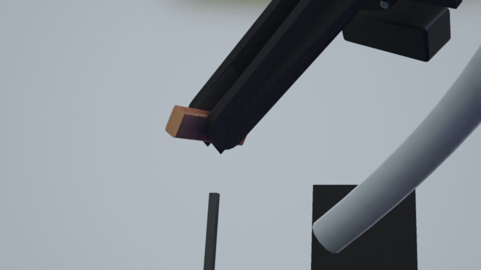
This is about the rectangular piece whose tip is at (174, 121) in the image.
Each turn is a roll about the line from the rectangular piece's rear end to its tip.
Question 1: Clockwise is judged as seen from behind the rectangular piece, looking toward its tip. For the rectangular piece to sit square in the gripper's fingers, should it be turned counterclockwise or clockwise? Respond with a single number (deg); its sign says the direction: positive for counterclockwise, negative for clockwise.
-7
